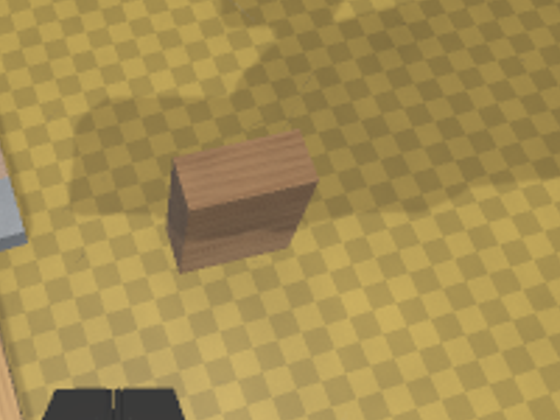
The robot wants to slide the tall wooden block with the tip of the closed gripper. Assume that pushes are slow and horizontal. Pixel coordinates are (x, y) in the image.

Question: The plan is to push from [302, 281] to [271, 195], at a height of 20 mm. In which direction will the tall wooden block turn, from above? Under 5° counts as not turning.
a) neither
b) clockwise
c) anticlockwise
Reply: c
